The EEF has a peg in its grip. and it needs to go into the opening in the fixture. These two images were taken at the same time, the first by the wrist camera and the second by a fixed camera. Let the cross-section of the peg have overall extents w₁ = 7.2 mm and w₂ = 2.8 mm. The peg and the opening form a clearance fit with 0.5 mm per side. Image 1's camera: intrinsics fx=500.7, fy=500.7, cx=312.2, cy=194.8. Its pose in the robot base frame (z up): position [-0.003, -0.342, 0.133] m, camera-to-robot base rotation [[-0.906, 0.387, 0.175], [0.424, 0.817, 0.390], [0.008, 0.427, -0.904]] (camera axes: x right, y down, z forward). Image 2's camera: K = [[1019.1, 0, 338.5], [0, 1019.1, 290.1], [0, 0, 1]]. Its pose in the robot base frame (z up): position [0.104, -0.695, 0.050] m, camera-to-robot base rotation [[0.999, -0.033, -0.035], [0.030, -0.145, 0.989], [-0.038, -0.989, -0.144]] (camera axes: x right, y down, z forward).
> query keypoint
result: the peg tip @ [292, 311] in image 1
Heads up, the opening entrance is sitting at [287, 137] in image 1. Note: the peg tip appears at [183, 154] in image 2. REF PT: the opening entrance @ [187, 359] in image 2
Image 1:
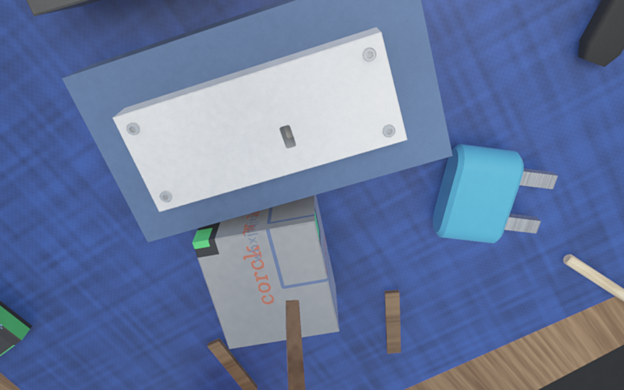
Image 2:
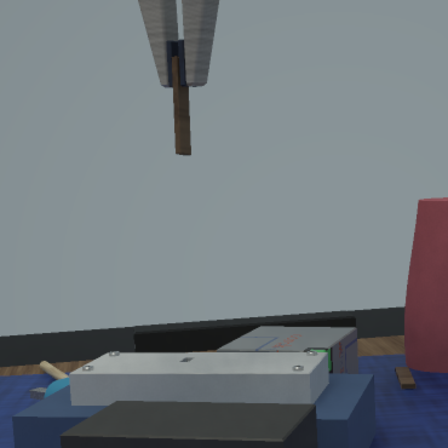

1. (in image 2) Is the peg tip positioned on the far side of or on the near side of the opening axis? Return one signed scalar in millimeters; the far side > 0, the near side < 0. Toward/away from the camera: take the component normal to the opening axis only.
11.1
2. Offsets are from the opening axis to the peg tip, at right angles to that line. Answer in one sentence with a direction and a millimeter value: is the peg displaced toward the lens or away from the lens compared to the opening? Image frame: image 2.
It is displaced 11.1 mm away from the lens.
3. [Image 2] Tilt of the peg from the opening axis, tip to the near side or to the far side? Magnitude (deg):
near side, 8°
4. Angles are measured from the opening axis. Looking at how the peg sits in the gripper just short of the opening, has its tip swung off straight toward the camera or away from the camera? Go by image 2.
Its tip has swung 8° toward the camera.
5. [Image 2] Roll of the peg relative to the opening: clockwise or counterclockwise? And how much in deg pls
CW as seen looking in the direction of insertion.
clockwise, 18°
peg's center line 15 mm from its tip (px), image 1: [295, 370]
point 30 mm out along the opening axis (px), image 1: [284, 169]
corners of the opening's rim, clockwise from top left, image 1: [278, 127], [289, 124], [296, 146], [286, 149]
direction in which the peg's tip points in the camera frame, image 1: [-0.07, -0.54, 0.84]
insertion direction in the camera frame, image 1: [-0.01, -0.43, 0.90]
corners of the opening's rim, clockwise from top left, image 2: [179, 361], [185, 357], [194, 357], [188, 361]
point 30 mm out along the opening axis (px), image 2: [182, 285]
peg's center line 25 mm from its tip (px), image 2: [180, 92]
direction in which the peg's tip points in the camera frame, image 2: [0.04, 1.00, 0.00]
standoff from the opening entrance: 81.8 mm
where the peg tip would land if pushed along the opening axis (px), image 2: [195, 353]
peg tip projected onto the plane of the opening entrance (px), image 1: [298, 166]
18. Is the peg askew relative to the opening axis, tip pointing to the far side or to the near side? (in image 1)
near side
